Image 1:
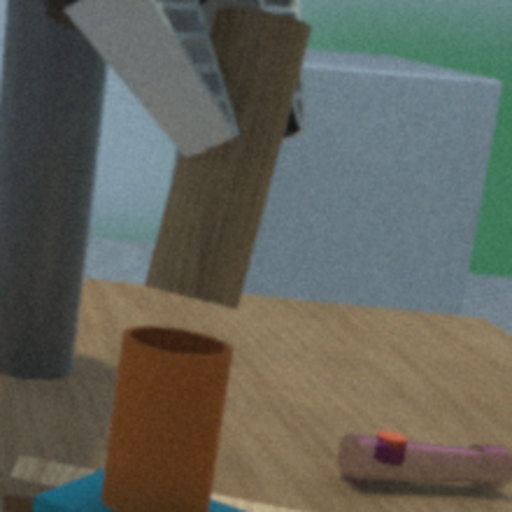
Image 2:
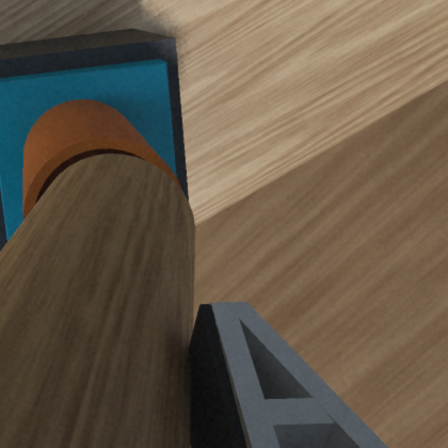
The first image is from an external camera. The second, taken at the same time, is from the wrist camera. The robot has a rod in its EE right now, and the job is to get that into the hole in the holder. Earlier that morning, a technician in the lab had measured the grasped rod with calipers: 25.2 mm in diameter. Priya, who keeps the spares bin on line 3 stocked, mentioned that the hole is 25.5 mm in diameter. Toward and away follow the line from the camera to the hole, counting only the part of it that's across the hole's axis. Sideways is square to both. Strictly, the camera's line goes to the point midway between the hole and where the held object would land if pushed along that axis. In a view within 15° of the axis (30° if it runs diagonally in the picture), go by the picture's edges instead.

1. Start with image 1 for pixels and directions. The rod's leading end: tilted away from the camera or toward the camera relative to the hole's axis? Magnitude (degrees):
12.9° toward

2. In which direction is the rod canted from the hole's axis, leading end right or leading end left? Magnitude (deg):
6.1° left

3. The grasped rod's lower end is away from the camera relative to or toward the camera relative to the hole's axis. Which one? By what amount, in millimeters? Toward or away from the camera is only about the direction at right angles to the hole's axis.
1.2 mm toward

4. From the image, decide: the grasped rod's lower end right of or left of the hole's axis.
right
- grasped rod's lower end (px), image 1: [190, 297]
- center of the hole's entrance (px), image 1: [177, 340]
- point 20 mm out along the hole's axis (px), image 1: [187, 271]
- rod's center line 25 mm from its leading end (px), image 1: [213, 210]
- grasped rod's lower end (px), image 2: [114, 229]
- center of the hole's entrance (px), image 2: [104, 217]
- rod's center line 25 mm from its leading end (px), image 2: [91, 297]
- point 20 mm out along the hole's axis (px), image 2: [119, 258]
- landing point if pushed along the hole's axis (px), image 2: [105, 206]
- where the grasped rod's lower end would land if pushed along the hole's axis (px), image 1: [183, 343]

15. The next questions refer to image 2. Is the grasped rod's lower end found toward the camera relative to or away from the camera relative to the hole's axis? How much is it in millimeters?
2.0 mm toward

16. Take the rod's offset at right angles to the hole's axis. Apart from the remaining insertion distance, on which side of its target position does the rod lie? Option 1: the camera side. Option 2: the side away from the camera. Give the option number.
1
